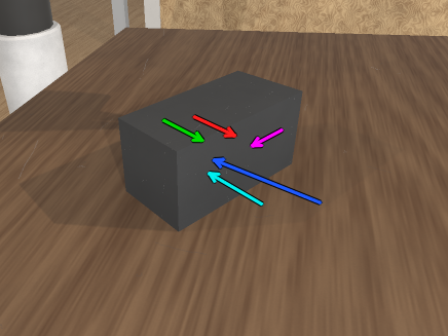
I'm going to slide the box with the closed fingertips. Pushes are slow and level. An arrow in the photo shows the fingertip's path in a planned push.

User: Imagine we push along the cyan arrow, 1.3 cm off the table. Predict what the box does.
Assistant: It slides, and turns clockwise by about 15° (seen from above).
